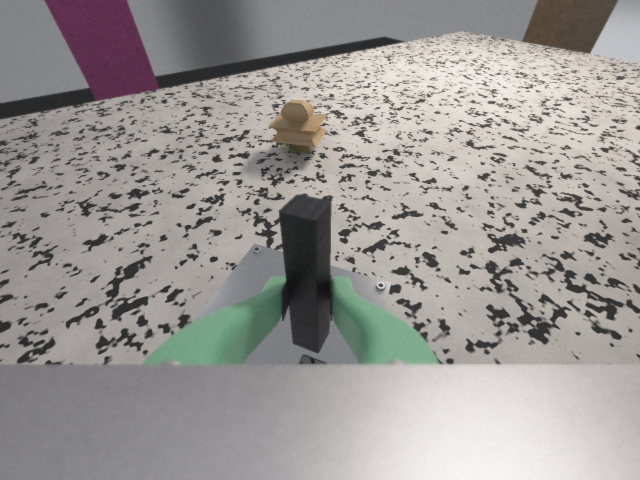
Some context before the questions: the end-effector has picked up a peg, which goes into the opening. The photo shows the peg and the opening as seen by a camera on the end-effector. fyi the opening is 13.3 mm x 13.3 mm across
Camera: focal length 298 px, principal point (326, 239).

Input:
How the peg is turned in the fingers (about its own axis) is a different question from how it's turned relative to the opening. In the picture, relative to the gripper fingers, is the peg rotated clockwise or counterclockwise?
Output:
It's rotated clockwise.
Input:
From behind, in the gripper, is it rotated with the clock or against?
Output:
with
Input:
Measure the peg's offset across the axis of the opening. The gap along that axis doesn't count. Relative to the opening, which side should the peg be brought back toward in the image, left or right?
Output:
Left
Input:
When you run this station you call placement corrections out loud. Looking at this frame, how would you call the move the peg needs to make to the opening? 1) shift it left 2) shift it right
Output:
1
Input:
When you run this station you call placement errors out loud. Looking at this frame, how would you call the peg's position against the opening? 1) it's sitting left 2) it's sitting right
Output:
2
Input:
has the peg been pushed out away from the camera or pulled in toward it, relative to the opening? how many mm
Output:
pushed out away from the camera, 4.9 mm
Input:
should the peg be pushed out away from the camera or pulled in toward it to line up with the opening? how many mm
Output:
pulled in toward the camera, 4.9 mm
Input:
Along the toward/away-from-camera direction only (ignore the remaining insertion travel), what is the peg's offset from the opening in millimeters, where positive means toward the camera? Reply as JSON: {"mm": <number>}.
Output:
{"mm": -4.9}
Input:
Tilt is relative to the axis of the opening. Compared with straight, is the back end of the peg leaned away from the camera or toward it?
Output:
Away from the camera
